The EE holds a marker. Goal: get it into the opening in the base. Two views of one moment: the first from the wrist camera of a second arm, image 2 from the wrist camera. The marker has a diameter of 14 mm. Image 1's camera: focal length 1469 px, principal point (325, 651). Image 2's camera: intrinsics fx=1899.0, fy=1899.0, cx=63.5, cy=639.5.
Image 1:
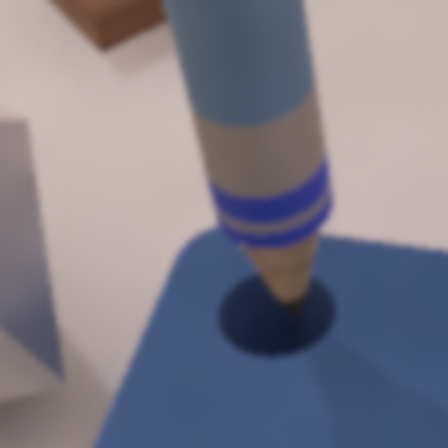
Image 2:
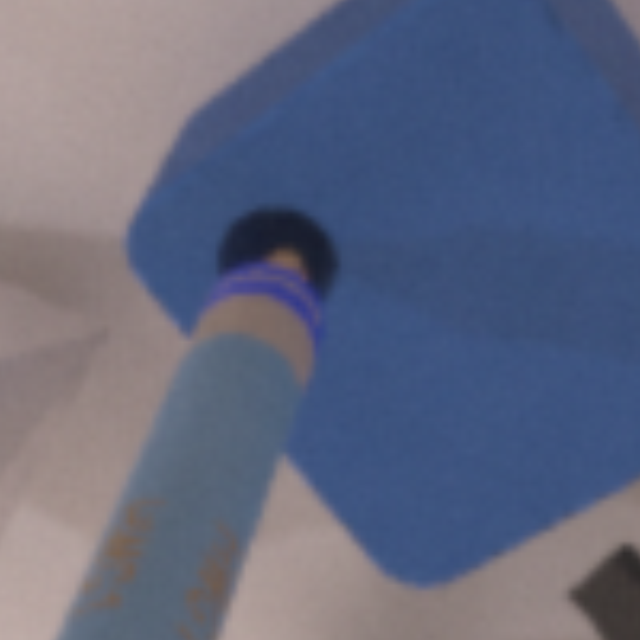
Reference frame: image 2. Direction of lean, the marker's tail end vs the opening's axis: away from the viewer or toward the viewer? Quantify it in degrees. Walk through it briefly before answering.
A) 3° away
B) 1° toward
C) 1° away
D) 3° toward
Leading end at (291, 252)
50 mm back along its center line: (208, 462)
If it were straight, that would be at (221, 444)
The difference has a component of 21.4 px away from the viewer
At about 8.34 px/mm, that's 21.4 / 8.34 = 2.6 mm
Its tail end leans asin(2.6 / 50) = 3° that way, so its leading end points toward the viewer
Answer: A
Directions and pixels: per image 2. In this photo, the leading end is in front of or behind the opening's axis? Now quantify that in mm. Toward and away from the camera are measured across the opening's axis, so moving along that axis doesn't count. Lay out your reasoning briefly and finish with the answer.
Image 2: leading end at (291, 252), opening at (277, 264)
Image 1: leading end at (295, 313), opening at (276, 312)
Let g be the gap along the axis, d the offset away from image 2's camera, and s the offset to the right in image 2
s ≈ 1.1 mm
In image 2 it looks -1.9 mm out along the axis: 0.42 g + 0.91 d - 0.01 s = -1.9
In image 1 it looks -0.3 mm out along the axis: 0.7 g - 0.15 d - 0.69 s = -0.3
Solving: g = 0.2 mm, d = -2.2 mm
Answer: In front, 2.2 mm
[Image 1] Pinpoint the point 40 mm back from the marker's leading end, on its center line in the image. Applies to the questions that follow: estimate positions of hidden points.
(242, 39)
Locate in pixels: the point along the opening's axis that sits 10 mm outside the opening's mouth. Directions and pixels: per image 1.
(268, 253)
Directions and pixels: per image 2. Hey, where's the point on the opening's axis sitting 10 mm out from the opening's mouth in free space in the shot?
(264, 297)
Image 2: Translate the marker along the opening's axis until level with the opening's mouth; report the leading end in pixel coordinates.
(291, 252)
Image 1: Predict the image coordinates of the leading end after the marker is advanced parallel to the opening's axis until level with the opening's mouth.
(295, 314)
